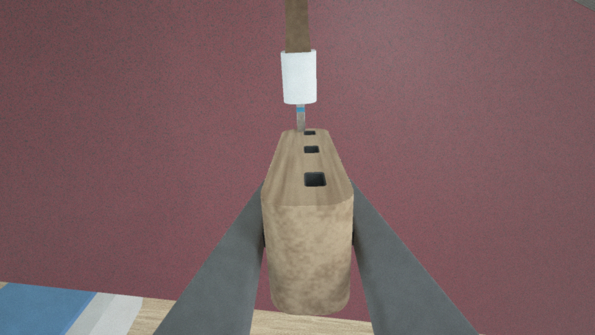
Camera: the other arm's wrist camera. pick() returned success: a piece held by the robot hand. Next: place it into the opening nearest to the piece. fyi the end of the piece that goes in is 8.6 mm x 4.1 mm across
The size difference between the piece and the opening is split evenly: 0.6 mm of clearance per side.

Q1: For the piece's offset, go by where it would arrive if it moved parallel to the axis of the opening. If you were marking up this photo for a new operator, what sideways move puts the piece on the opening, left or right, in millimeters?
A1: Right, 4 mm
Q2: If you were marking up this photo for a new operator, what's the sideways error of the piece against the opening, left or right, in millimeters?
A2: Left, 4 mm
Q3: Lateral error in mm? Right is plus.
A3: -4 mm
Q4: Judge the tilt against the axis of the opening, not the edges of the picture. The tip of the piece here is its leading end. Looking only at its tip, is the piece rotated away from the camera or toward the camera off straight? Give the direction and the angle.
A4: Away from the camera, 8°
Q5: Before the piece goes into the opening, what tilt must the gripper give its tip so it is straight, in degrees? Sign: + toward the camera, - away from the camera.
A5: +8°
